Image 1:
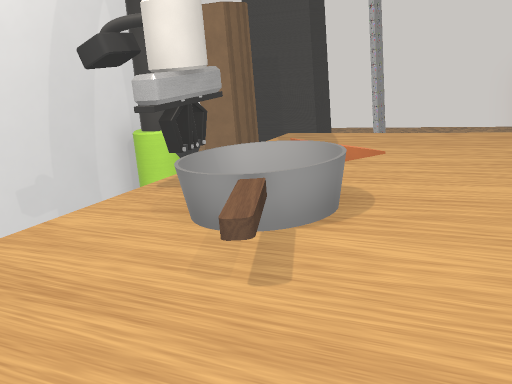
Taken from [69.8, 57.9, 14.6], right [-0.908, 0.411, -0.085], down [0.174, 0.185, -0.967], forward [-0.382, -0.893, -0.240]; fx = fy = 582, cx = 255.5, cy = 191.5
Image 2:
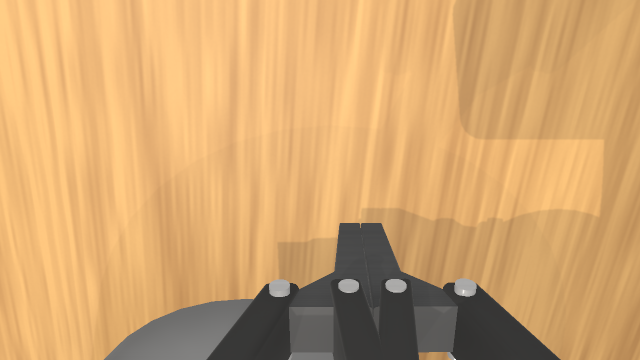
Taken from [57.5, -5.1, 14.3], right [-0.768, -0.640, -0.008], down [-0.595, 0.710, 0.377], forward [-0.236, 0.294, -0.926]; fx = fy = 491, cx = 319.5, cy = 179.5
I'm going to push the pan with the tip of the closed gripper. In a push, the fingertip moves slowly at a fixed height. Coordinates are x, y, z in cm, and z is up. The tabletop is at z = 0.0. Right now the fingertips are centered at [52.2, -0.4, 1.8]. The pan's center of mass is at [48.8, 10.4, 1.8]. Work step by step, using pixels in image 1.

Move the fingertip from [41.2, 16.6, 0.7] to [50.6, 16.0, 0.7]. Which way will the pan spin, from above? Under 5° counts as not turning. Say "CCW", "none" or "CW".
Center of mass: [262, 192]
Path: [371, 201] to [272, 220]
Looking along the push, its line passes 5.7 cm left of the center of mass.
Pushing on the left turns it clockwise.
Answer: CW
